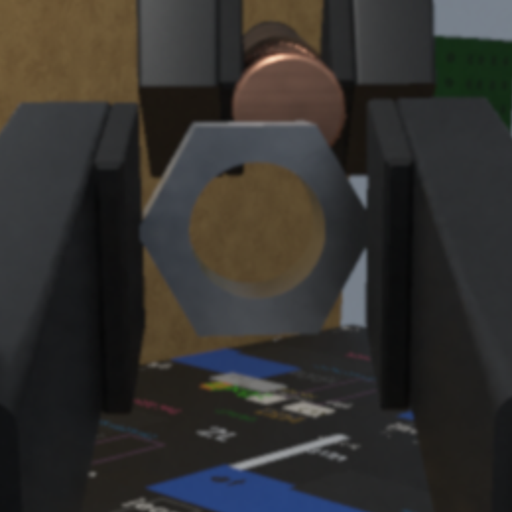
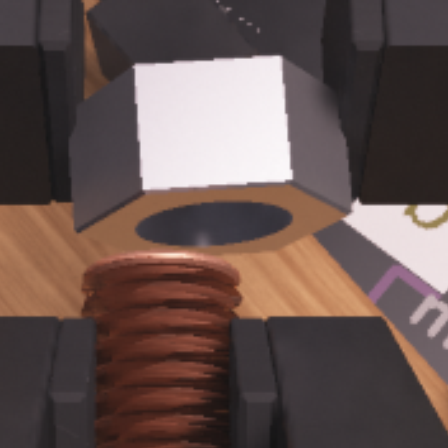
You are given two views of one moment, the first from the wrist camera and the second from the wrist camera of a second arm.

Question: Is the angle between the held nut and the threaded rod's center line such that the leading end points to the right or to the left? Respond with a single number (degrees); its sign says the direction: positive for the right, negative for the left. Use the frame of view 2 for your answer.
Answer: +4
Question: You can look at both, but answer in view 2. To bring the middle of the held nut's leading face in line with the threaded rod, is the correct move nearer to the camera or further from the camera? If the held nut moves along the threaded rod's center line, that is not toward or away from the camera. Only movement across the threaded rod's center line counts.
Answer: Nearer
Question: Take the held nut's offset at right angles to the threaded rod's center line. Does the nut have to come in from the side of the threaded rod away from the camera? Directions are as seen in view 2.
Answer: Yes
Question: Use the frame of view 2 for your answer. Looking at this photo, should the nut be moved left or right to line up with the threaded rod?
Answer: It should be moved left.
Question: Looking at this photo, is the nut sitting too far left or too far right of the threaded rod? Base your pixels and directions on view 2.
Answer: It's sitting too far right.
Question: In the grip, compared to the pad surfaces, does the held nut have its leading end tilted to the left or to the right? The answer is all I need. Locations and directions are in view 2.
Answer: Right
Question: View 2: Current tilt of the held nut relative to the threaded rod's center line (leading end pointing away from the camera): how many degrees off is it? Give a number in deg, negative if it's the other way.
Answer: +3
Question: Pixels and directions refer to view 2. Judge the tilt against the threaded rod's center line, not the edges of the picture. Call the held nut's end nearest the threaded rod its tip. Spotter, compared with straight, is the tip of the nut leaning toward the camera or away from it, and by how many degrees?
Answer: Away from the camera, 3°
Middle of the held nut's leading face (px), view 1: [250, 219]
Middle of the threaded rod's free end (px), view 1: [289, 110]
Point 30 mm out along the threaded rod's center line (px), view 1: [298, 138]
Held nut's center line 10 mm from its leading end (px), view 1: [257, 229]
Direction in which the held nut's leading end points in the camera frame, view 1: [-0.08, 0.01, 1.00]
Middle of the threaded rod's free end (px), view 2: [161, 273]
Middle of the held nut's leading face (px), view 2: [214, 224]
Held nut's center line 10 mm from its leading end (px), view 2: [204, 106]
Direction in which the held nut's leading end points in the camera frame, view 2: [0.07, 0.97, -0.24]
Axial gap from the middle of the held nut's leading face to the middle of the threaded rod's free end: 0.7 cm
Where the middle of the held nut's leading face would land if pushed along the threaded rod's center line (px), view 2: [214, 313]
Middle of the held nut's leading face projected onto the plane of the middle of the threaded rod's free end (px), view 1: [250, 208]
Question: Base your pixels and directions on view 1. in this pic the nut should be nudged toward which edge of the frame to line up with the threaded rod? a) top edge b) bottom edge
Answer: a
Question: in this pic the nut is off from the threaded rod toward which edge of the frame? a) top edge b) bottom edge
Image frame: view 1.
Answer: b
